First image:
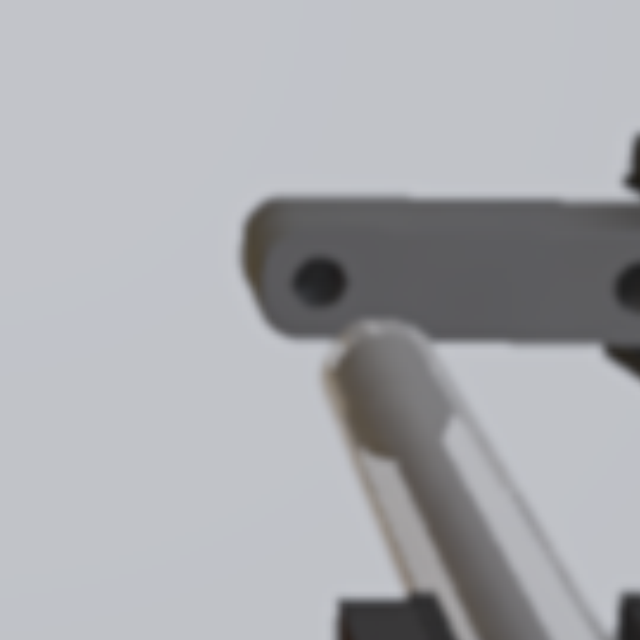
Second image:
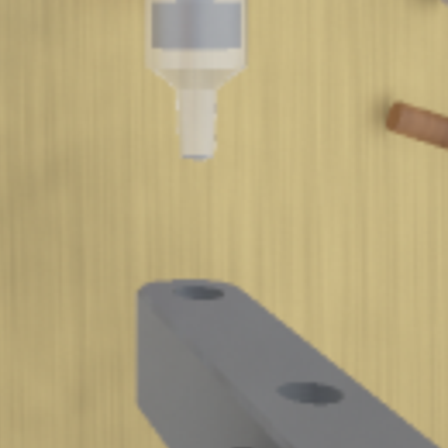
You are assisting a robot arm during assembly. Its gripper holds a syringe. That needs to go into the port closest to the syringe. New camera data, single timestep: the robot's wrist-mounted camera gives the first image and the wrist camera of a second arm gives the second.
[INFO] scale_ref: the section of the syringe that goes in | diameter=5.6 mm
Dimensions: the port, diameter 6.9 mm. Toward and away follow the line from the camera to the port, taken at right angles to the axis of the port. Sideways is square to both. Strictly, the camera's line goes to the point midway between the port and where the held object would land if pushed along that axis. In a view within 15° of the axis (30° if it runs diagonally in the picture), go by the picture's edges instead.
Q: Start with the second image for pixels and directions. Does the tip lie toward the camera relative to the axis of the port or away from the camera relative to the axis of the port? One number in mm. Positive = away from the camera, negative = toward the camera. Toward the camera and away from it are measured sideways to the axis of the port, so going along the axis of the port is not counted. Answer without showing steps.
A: -1.7
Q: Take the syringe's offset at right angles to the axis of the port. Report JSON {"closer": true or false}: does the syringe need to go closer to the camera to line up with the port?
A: {"closer": false}
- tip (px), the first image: [362, 339]
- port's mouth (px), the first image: [319, 282]
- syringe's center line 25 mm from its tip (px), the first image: [404, 423]
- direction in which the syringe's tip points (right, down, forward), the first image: [0.05, -0.15, 0.99]
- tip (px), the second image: [196, 157]
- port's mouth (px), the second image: [198, 292]
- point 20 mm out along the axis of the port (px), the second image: [200, 146]
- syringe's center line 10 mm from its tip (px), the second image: [196, 82]
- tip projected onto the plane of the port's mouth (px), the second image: [195, 295]
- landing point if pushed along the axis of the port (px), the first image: [331, 289]
